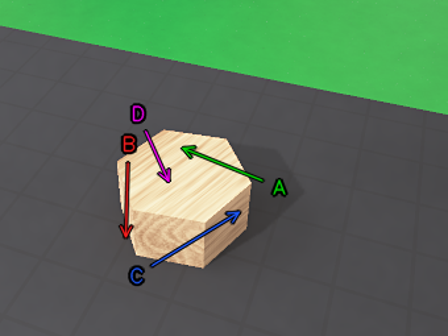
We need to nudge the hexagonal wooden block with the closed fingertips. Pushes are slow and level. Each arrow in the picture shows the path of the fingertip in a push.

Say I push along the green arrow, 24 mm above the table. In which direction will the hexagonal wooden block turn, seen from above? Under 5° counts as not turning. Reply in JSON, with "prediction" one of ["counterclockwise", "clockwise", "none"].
{"prediction": "counterclockwise"}
